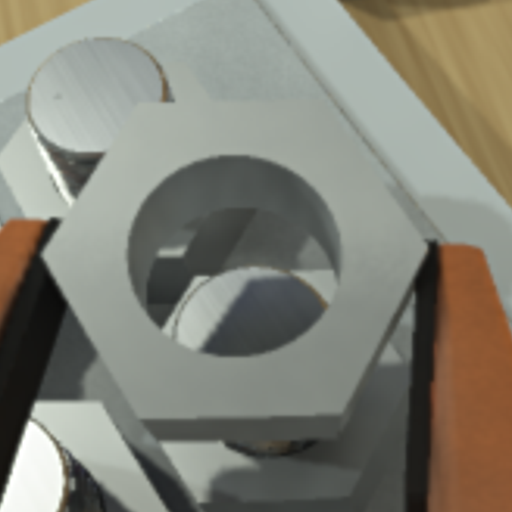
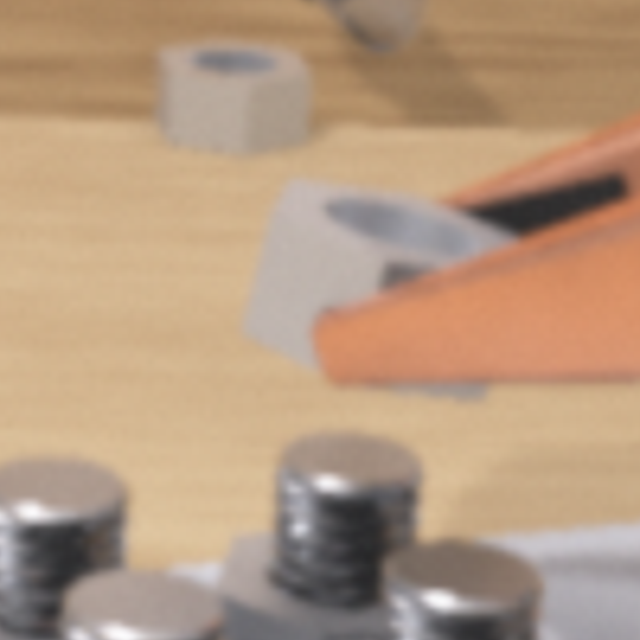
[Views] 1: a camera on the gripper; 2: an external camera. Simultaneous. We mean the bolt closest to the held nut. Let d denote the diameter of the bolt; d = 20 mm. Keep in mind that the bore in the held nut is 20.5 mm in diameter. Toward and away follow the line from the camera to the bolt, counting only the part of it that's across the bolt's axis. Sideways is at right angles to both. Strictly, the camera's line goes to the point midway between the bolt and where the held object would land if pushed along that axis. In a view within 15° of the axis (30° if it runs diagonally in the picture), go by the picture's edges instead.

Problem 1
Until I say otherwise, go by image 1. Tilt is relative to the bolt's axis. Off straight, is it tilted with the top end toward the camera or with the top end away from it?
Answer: Top toward
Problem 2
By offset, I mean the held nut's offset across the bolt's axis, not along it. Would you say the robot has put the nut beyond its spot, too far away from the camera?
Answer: No
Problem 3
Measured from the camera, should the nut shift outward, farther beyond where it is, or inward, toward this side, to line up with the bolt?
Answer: Outward
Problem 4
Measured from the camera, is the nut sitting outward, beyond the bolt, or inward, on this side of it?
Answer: Inward
